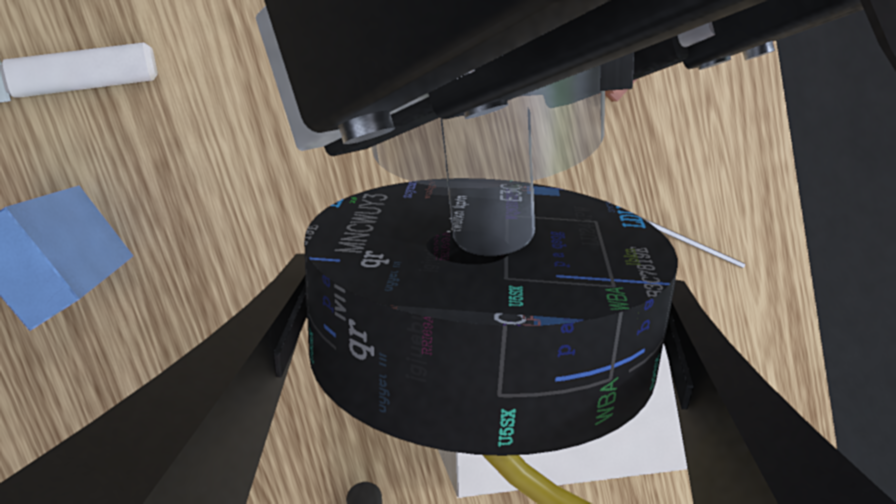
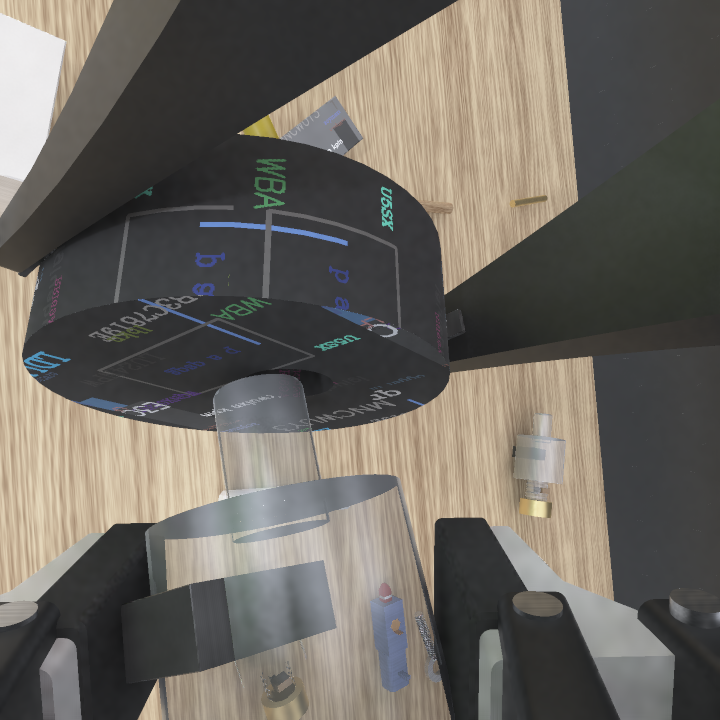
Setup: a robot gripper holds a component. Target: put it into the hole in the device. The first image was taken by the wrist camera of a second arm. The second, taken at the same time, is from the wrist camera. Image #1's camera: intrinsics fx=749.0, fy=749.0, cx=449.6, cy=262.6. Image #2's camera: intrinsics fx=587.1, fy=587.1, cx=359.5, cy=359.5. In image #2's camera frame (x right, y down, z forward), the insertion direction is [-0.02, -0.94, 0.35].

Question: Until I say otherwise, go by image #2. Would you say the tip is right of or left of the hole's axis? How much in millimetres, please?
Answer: 4.5 mm left

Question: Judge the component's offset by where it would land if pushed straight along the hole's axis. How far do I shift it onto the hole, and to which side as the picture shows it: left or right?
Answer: 4.5 mm to the right

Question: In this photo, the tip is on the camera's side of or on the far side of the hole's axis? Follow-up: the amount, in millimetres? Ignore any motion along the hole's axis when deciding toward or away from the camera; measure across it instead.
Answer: 0.8 mm to the camera's side

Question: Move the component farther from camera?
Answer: Yes

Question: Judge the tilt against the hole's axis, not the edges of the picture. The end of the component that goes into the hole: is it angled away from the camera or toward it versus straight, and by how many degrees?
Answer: Away from the camera, 2°

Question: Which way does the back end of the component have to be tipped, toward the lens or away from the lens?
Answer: Away from the lens

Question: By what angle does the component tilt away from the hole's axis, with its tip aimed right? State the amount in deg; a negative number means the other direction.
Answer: -12

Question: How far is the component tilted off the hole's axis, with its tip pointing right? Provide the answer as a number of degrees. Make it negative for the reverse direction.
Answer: -12
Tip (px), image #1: [493, 234]
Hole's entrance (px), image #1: [468, 246]
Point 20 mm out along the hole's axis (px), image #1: [475, 122]
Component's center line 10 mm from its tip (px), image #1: [489, 178]
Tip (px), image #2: [257, 390]
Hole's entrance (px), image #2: [288, 383]
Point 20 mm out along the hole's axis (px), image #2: [285, 521]
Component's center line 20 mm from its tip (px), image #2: [281, 528]
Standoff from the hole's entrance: 1.4 mm
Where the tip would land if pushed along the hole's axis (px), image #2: [258, 381]
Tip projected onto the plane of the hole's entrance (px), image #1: [493, 242]

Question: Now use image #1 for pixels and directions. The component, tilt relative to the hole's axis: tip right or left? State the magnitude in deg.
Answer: 7° right

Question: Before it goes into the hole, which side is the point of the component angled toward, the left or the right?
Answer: It's angled toward the right.
